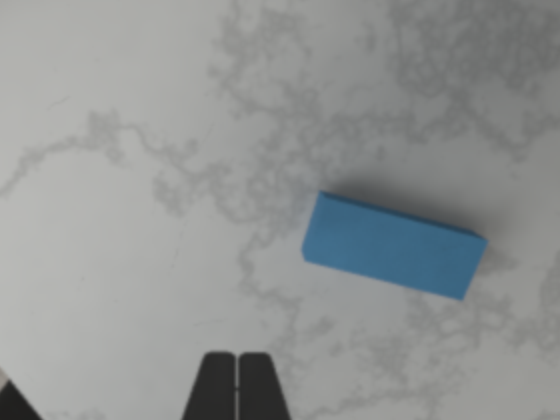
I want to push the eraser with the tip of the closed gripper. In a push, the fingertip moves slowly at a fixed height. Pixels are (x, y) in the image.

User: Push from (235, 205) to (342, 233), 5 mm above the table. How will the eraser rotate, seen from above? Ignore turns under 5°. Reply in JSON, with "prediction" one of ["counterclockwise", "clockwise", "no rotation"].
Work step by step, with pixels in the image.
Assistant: In the image, it goes mostly right.
The center of mass is at (390, 245).
The push's line passes through the center of mass.
Pushing right, through the center of mass, slides it with almost no turn.
Answer: {"prediction": "no rotation"}
